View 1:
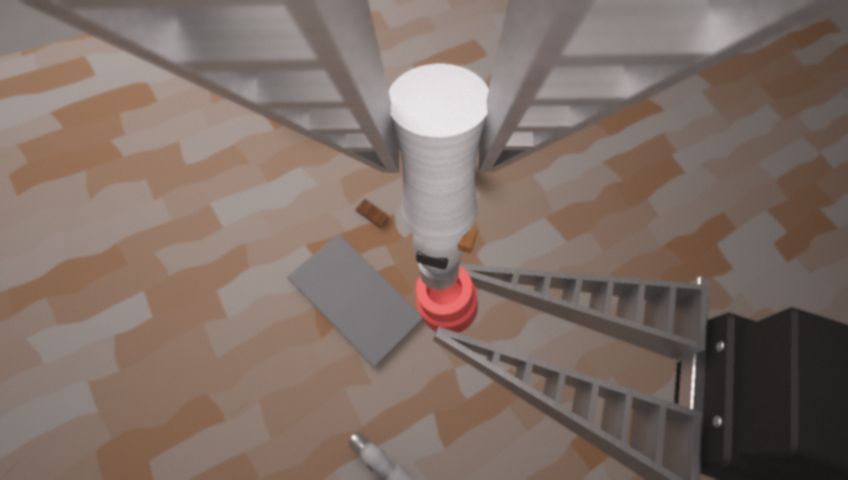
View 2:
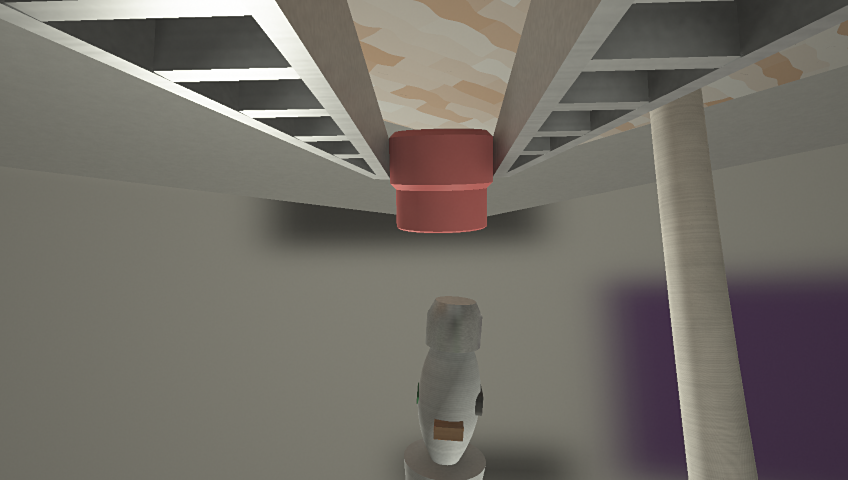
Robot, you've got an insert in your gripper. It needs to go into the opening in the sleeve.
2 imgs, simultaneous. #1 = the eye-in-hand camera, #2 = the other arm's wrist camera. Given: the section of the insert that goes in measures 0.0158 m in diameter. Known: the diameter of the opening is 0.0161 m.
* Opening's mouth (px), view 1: [444, 287]
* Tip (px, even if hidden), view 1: [439, 276]
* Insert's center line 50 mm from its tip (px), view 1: [438, 203]
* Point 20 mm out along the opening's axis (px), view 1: [439, 268]
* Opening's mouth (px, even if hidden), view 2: [441, 226]
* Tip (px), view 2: [455, 300]
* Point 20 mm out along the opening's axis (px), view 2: [442, 295]
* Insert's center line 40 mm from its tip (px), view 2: [446, 434]
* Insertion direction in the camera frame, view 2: [-0.02, -0.99, -0.17]
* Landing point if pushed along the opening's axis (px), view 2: [455, 226]
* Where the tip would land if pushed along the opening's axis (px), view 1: [444, 295]
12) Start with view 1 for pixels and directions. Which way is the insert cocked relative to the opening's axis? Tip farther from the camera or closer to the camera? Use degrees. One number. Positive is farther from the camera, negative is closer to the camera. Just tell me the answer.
-1
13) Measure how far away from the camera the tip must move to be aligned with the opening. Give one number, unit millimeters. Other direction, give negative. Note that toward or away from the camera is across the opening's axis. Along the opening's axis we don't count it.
4
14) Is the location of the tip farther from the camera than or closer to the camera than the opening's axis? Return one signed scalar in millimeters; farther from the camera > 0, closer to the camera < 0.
-4
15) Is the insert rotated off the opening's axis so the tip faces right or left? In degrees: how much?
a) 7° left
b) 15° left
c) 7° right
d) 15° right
a
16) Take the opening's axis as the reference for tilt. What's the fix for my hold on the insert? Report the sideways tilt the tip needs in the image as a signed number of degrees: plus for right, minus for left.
7°
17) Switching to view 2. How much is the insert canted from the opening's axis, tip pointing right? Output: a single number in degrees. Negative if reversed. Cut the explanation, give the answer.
4
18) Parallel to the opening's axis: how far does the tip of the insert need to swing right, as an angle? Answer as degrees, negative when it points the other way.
-4
